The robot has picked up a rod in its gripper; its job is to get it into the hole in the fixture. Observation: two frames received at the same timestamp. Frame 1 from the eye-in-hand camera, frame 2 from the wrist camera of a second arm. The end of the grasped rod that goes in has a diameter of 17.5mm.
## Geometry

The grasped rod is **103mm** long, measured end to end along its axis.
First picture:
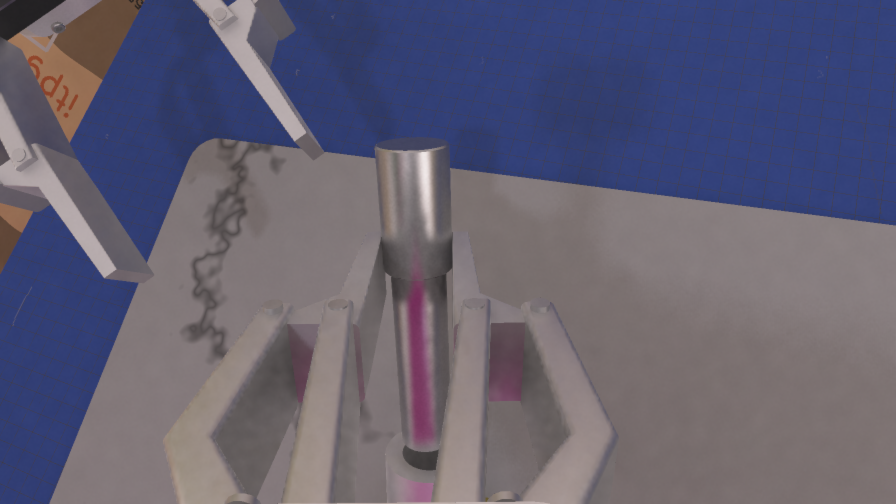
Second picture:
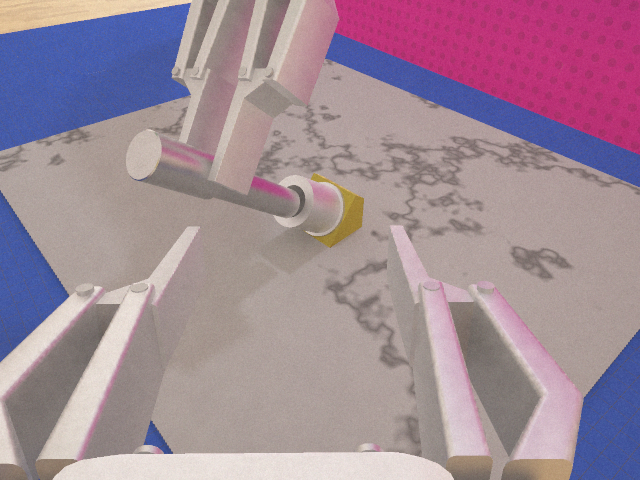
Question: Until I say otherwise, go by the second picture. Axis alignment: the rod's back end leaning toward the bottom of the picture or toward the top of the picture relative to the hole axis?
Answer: up
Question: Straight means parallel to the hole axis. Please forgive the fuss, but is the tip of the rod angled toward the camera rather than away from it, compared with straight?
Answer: No
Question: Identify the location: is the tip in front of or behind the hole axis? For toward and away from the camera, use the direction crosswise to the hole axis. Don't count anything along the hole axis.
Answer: in front
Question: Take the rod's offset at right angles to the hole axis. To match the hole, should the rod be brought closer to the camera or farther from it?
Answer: Farther
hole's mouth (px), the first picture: [430, 451]
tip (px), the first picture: [426, 435]
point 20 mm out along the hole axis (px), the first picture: [430, 402]
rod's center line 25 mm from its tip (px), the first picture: [423, 374]
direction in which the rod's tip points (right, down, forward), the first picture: [0.03, 0.93, 0.35]
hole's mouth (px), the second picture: [291, 201]
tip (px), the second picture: [287, 203]
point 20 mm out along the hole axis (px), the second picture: [270, 195]
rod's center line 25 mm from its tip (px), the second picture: [261, 194]
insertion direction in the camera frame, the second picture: [0.55, 0.11, 0.83]
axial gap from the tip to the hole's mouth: 5.1 mm
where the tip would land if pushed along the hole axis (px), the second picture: [292, 205]
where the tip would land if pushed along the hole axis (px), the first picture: [427, 447]
